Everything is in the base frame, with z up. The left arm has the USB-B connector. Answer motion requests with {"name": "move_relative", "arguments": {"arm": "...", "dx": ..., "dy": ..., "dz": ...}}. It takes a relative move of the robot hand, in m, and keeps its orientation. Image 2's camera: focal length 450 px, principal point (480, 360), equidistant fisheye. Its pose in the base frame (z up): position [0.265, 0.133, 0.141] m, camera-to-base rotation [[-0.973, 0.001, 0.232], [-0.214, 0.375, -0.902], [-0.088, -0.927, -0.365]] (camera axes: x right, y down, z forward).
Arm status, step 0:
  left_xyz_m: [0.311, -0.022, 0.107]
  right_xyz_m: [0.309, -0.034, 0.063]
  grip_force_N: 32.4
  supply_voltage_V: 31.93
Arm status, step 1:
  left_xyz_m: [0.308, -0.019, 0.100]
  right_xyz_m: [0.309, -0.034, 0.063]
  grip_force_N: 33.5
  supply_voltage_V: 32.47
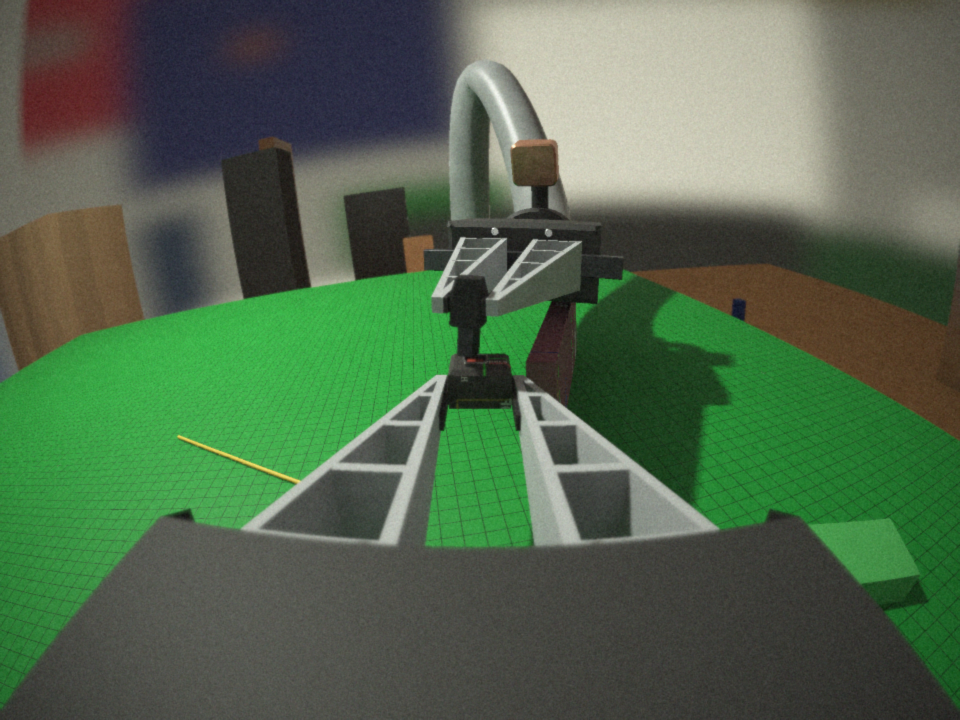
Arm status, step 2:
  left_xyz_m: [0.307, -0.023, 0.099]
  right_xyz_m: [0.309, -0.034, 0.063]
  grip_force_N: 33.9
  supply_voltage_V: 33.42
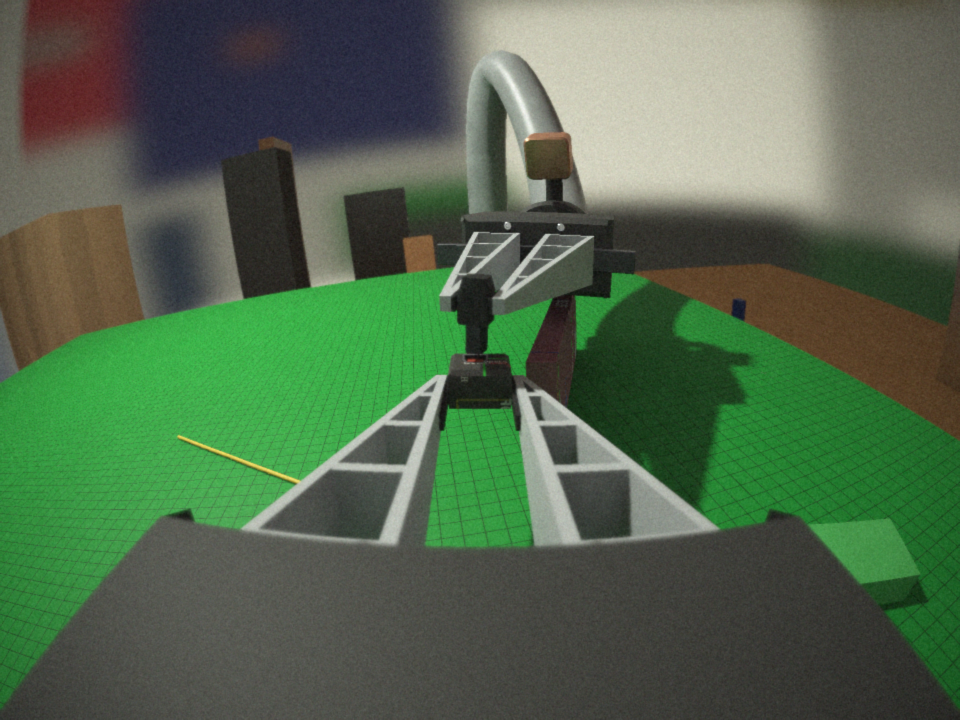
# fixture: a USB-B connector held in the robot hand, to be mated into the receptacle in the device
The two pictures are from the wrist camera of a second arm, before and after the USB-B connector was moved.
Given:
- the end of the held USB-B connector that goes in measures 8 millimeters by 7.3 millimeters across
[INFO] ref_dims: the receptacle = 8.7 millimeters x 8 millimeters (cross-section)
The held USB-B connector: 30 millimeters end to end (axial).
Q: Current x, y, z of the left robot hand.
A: [0.307, -0.023, 0.099]
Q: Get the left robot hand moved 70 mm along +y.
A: {"name": "move_relative", "arguments": {"arm": "left", "dx": 0.000, "dy": 0.070, "dz": 0.000}}
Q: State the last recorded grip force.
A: 33.9 N
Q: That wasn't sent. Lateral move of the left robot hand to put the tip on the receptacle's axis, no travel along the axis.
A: {"name": "move_relative", "arguments": {"arm": "left", "dx": 0.000, "dy": 0.000, "dz": 0.000}}
